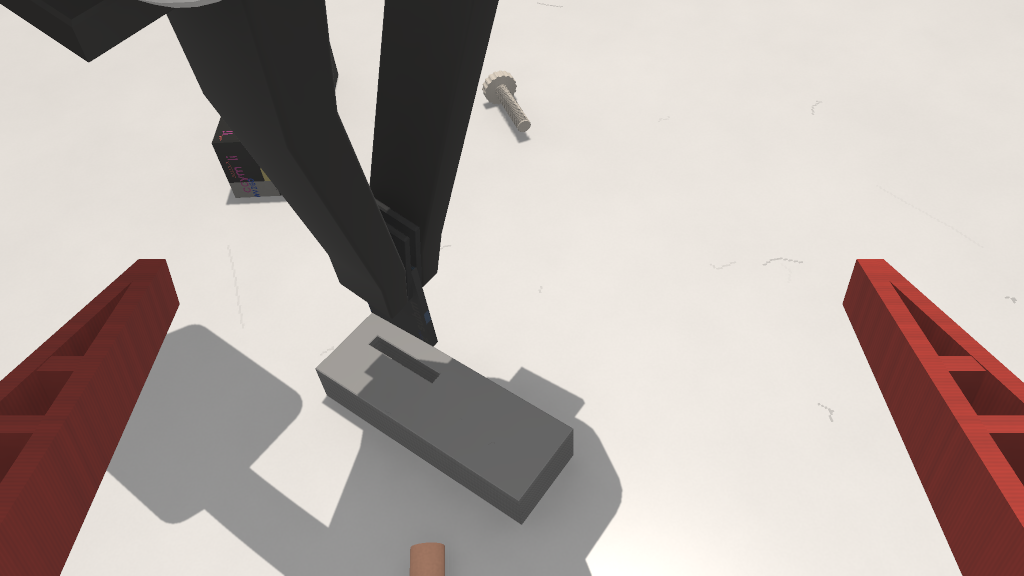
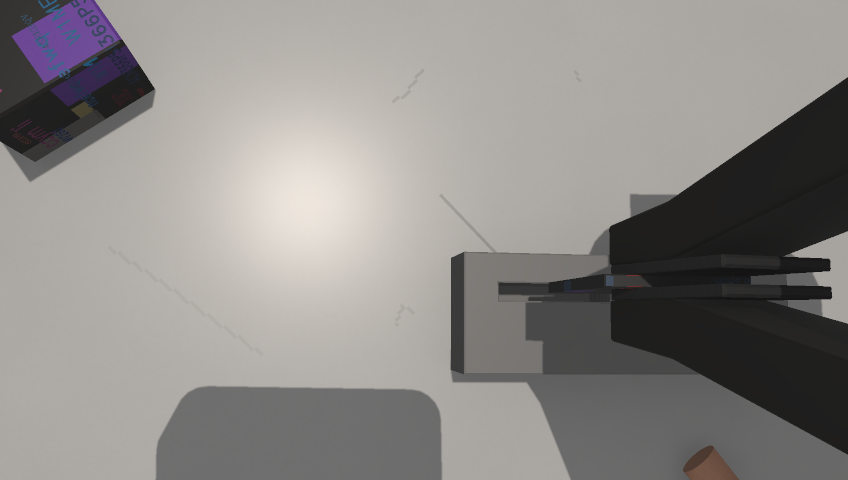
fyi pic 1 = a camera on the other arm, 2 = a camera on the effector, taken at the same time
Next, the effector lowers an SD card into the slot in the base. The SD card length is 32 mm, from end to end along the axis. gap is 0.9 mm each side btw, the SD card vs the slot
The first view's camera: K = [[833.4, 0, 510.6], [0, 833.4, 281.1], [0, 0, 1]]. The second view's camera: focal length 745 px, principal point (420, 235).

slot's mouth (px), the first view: (403, 358)
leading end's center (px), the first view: (404, 327)
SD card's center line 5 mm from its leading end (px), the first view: (400, 316)
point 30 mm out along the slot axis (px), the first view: (386, 297)
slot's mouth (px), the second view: (555, 292)
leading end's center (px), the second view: (607, 288)
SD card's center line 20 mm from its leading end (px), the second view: (647, 284)
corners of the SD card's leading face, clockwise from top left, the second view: (548, 282), (664, 284), (665, 294), (548, 293)
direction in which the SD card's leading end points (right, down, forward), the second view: [-0.10, 0.10, 0.99]
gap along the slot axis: 19.2 mm
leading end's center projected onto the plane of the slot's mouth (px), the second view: (573, 292)
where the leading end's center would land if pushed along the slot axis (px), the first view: (414, 364)
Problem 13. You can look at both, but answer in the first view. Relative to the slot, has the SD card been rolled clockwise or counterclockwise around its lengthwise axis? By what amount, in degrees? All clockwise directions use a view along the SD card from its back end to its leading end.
0.1° counterclockwise
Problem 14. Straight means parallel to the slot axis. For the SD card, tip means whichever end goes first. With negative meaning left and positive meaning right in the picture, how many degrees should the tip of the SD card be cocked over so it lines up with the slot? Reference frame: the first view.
-2.0°
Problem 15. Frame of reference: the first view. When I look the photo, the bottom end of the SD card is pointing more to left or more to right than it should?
right
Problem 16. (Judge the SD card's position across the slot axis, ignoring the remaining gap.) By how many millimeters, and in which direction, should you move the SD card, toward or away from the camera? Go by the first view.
3.4 mm away from the camera
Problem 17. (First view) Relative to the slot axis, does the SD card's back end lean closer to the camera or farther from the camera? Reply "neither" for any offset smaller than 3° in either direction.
neither
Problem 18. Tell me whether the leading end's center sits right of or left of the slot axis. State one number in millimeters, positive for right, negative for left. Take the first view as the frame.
2.6
